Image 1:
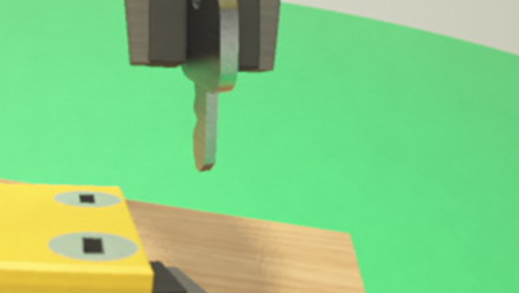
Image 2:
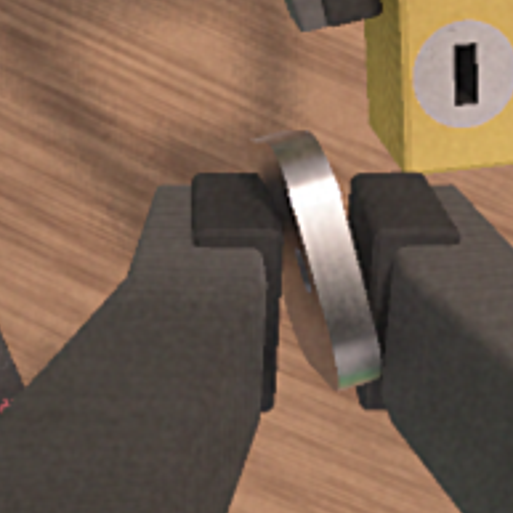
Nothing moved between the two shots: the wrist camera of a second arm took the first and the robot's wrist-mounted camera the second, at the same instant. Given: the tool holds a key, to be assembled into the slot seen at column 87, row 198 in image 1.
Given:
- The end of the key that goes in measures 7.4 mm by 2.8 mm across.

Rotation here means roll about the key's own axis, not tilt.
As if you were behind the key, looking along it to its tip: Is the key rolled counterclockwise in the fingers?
yes

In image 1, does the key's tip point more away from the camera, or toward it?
away

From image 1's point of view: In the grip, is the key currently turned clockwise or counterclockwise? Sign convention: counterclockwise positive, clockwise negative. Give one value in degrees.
16

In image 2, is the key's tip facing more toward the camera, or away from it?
away
